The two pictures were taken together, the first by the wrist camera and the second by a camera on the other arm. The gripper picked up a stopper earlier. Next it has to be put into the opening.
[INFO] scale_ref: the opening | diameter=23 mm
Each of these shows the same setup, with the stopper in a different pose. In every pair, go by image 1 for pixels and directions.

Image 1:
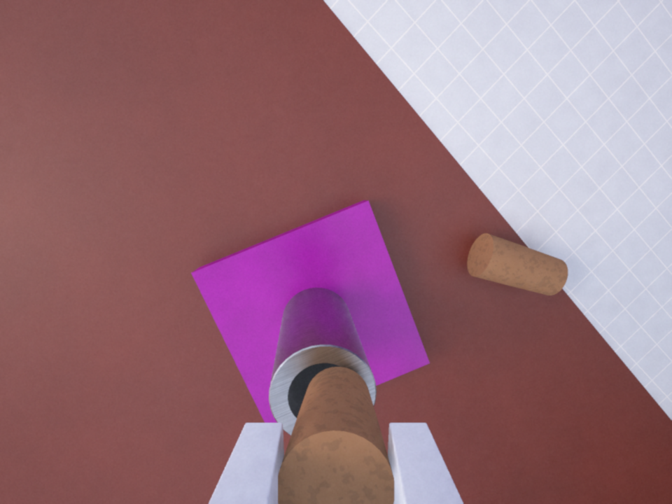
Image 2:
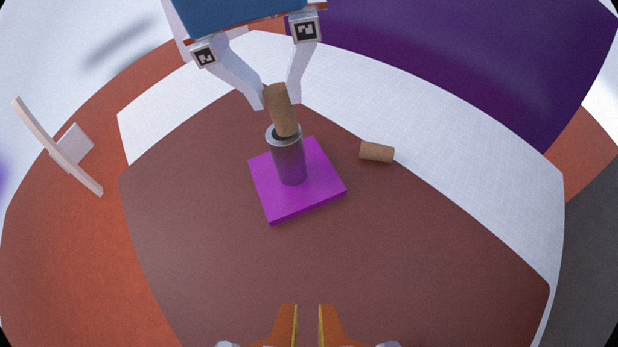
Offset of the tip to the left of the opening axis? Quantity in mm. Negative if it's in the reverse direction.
-4.5
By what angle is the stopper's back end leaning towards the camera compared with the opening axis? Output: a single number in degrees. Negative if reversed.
10
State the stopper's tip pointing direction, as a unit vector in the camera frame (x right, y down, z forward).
[0.02, -0.01, 1.00]
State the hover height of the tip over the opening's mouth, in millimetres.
2.1 mm

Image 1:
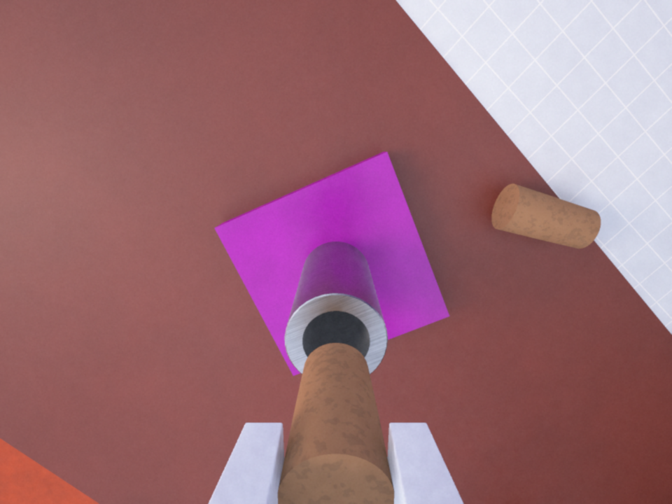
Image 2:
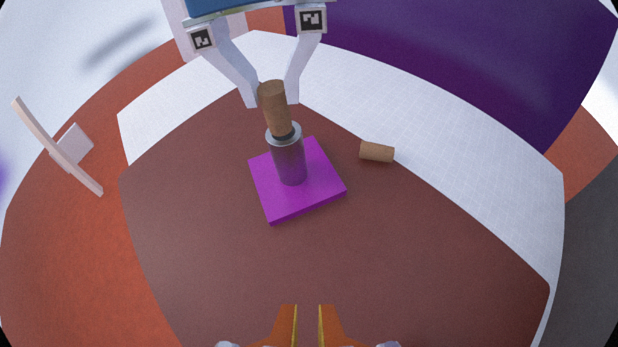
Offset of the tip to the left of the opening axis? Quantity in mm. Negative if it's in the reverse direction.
0.1
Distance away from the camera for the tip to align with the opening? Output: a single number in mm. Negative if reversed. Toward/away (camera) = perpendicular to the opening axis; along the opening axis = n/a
-5.0
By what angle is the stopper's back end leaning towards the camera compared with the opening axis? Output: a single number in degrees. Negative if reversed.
0
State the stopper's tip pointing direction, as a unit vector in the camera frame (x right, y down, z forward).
[0.00, -0.27, 0.96]
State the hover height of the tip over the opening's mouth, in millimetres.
10.0 mm

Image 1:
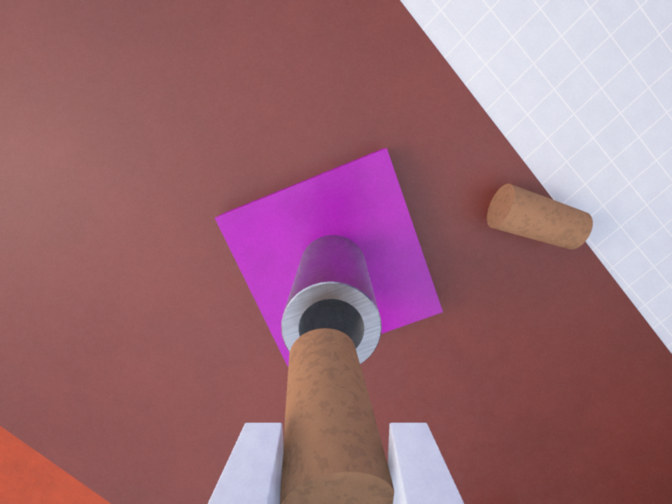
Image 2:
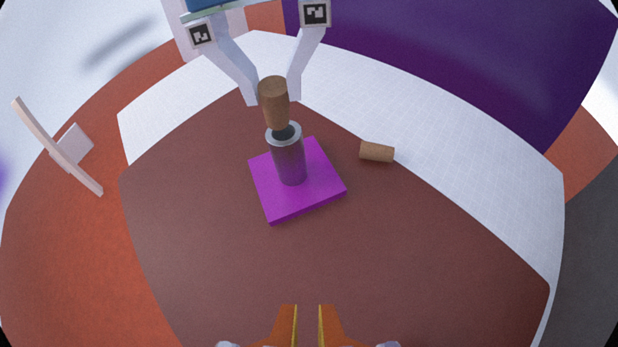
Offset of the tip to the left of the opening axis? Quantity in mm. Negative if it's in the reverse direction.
2.4
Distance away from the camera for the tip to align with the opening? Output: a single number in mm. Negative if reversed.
-0.9
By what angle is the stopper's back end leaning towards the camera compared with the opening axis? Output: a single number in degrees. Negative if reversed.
-11
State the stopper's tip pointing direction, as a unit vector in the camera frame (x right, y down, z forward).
[-0.10, -0.45, 0.89]
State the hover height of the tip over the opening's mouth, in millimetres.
15.0 mm

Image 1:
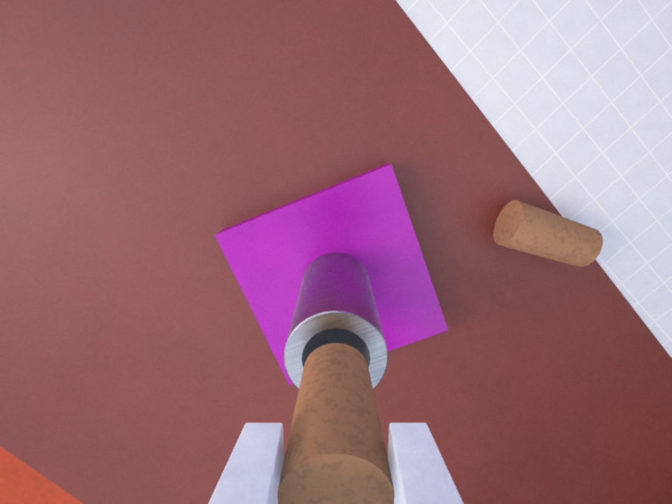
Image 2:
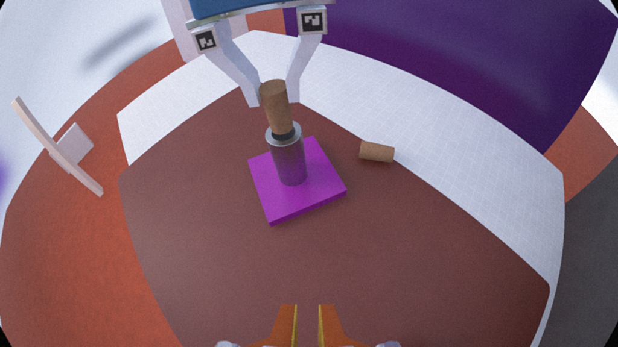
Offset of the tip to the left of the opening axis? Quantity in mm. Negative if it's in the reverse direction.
0.0
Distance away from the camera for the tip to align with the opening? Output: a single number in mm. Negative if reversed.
0.0
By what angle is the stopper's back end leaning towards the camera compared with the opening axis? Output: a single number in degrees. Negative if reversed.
0
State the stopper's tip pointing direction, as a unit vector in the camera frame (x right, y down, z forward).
[0.00, -0.27, 0.96]
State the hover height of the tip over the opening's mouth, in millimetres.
7.2 mm

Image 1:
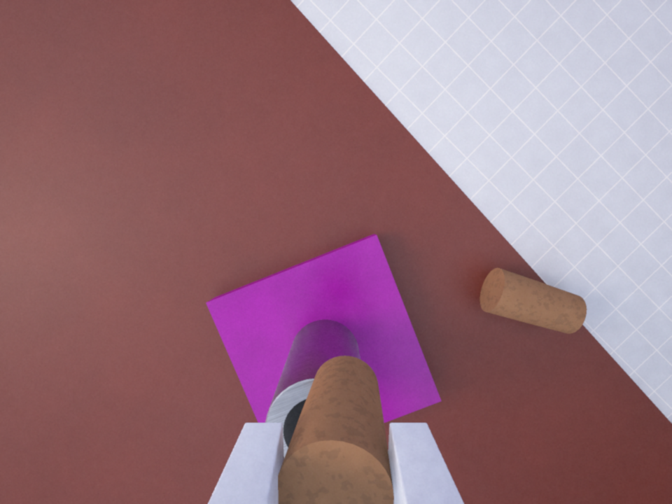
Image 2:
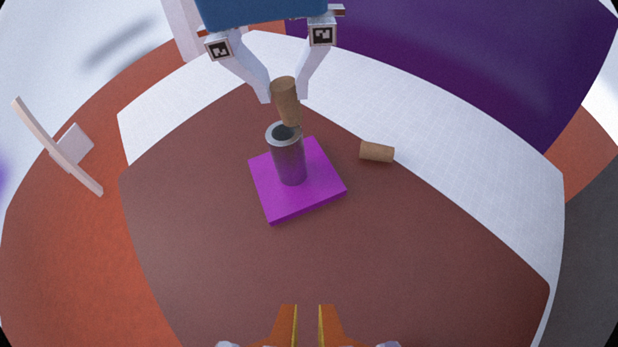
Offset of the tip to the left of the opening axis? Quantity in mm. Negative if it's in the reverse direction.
-8.6
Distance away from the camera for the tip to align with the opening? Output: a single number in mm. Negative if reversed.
15.7
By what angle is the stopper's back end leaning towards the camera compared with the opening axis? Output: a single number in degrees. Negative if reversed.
-2
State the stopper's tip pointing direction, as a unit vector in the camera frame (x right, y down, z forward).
[0.08, -0.13, 0.99]
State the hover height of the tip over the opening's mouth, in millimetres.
1.1 mm
